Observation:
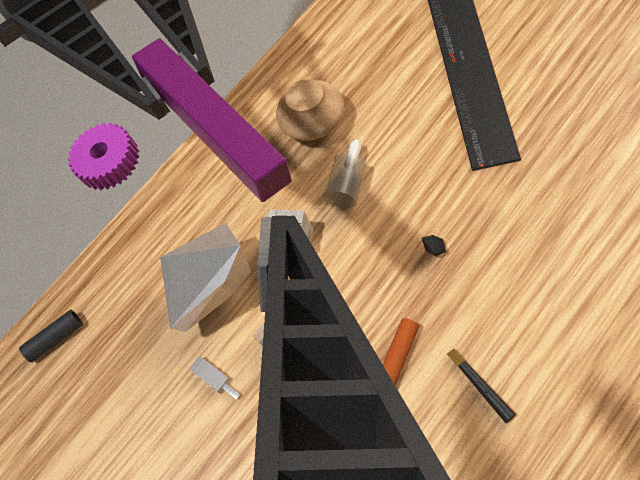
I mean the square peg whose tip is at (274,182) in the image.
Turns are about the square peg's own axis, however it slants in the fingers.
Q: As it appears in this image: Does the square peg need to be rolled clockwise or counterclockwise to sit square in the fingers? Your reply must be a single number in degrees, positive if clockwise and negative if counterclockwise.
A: -7
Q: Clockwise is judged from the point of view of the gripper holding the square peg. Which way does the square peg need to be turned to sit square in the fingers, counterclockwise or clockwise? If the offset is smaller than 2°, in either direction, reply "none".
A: Clockwise
